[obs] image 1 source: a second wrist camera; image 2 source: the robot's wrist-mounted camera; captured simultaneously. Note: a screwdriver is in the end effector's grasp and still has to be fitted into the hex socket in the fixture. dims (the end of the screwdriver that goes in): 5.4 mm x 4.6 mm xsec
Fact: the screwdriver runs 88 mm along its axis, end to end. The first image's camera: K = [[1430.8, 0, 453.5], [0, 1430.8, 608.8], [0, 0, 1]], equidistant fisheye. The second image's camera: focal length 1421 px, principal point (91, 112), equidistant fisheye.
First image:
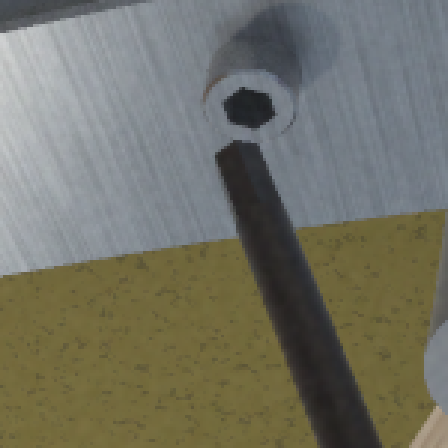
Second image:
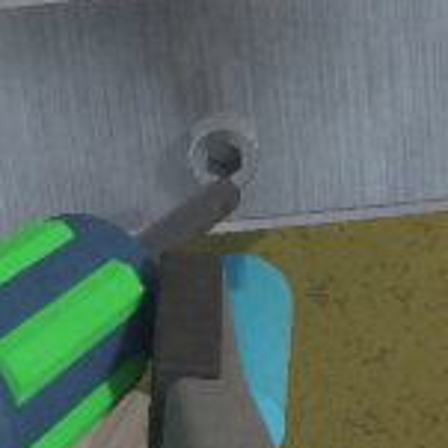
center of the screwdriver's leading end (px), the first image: (236, 156)
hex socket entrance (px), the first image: (249, 108)
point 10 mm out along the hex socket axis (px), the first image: (239, 166)
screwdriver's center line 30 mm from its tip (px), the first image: (321, 373)
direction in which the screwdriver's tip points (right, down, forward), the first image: [-0.34, -0.83, 0.43]
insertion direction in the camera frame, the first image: [0.00, -0.84, 0.55]
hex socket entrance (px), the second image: (223, 160)
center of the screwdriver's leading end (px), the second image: (225, 194)
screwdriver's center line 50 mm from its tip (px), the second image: (77, 305)
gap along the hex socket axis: 10.1 mm
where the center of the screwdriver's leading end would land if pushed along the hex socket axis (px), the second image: (224, 168)
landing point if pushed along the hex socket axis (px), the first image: (246, 99)
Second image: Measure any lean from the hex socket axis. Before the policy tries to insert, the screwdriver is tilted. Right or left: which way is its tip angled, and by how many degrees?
Right, 19.3 degrees
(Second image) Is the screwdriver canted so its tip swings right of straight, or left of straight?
Right
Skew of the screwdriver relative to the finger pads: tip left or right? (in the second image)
right
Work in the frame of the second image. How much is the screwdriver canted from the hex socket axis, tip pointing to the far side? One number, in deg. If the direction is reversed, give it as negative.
7.6
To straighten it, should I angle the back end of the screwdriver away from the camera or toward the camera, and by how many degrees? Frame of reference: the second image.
Away from the camera, 7.6 degrees
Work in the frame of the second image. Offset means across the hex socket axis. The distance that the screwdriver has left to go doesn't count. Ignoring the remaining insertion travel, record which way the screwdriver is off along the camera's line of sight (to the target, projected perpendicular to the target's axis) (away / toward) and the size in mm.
Away, 1.4 mm
